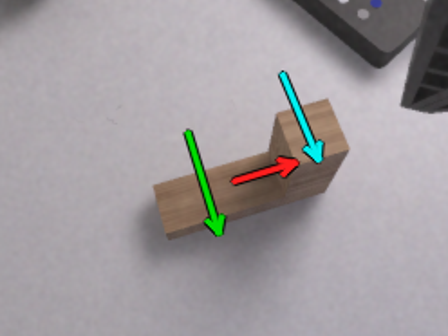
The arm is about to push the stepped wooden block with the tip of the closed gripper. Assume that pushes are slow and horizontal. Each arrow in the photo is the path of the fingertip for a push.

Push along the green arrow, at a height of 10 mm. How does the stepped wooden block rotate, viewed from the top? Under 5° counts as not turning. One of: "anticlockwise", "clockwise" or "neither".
anticlockwise

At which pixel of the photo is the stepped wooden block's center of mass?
[268, 172]

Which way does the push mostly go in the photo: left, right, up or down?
down

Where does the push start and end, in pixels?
From [188, 132] to [218, 232]
